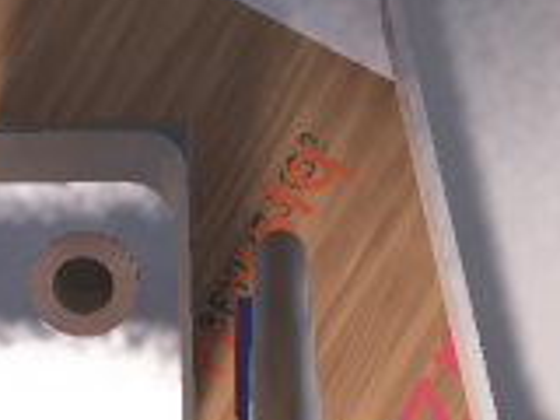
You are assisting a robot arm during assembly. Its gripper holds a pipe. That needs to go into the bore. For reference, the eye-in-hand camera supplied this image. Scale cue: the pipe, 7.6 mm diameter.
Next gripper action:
Swing the pipe's back end 2.1° further from the camera, pivoting on its tip. Shift the pipe 28.0 mm to the left and 17.8 mm further from the camera. Then slide it straight in.

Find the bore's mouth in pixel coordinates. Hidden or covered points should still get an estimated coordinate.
[83, 285]

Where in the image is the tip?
[280, 255]

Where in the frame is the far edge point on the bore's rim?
[78, 314]

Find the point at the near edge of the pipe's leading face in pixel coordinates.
[285, 229]

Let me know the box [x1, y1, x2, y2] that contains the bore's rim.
[52, 256, 113, 314]

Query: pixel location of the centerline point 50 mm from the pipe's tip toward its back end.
[284, 367]

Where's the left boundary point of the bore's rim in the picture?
[53, 280]

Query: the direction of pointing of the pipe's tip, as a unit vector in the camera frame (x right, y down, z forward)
[-0.01, -0.17, 0.99]

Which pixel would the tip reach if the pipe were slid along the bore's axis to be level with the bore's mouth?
[279, 208]
